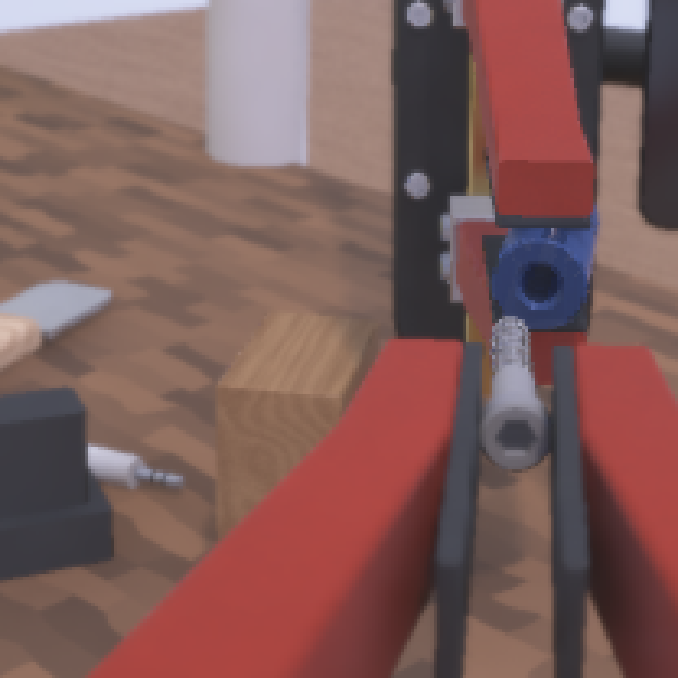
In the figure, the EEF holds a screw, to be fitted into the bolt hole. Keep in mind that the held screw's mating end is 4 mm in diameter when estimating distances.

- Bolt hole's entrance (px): (539, 286)
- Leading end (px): (510, 334)
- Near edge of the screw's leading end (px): (515, 316)
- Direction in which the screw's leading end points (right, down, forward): [-0.01, -0.25, 0.97]
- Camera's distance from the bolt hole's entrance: 18.8 cm
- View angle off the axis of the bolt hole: 17°
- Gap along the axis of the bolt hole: 27.2 mm
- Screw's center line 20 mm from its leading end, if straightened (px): (488, 403)
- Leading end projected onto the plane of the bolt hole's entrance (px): (532, 264)
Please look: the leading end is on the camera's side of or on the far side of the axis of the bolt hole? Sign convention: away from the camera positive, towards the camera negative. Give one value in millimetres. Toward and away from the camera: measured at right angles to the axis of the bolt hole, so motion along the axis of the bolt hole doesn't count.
-2.4
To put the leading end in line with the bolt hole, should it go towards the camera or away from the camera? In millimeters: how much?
2.4 mm away
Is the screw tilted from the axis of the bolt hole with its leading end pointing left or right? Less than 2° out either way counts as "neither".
Left
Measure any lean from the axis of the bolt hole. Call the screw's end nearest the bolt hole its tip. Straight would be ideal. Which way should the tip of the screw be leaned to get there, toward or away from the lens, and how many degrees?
Toward the lens, 5°
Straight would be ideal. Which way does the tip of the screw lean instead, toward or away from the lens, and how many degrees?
Away from the lens, 5°
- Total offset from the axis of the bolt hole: 2.8 mm
